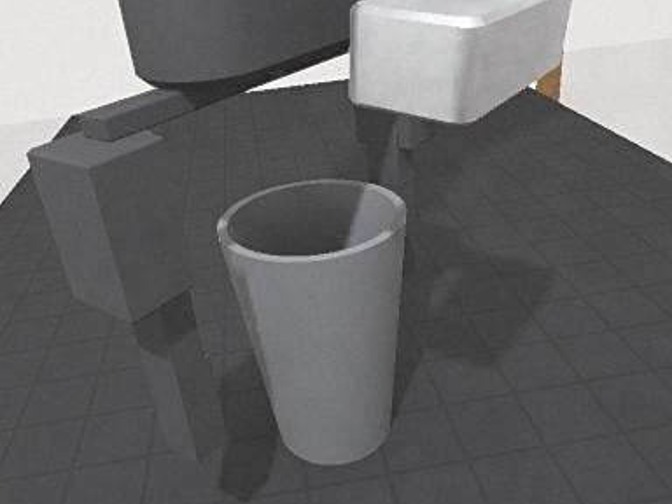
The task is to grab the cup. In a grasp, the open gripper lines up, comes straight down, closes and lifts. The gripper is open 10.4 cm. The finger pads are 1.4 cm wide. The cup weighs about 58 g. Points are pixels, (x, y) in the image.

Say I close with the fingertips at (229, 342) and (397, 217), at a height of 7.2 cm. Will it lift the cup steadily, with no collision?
Yes.
